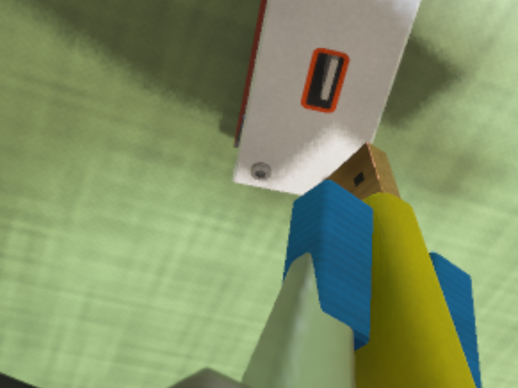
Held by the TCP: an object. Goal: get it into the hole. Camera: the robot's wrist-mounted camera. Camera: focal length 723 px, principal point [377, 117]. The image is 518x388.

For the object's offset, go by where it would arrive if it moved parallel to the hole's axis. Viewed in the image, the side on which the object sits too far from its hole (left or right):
Right
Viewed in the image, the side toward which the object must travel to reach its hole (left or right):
Left
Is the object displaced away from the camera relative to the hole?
No
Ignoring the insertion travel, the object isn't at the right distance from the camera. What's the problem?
It's too close to the camera.
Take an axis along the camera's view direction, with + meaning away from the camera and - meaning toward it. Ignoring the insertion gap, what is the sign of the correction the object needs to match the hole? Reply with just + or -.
+
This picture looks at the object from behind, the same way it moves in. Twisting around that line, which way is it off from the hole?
Clockwise.
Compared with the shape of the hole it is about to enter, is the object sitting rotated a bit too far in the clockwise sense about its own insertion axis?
Yes
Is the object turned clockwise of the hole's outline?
Yes.
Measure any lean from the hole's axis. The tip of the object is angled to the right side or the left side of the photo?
It is angled to the left side.
